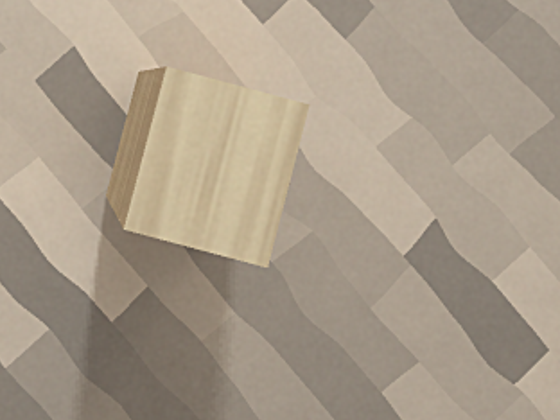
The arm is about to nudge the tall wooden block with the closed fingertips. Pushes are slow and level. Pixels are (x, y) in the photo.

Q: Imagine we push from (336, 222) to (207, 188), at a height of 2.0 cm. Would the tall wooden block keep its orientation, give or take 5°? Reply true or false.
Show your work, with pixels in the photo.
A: In the photo, it goes mostly left.
The center of mass is at (194, 156). Projected to the push's height, it's at (186, 152).
The push's line passes below the center of mass.
Pushing left, below the center of mass, turns it clockwise.
Answer: false
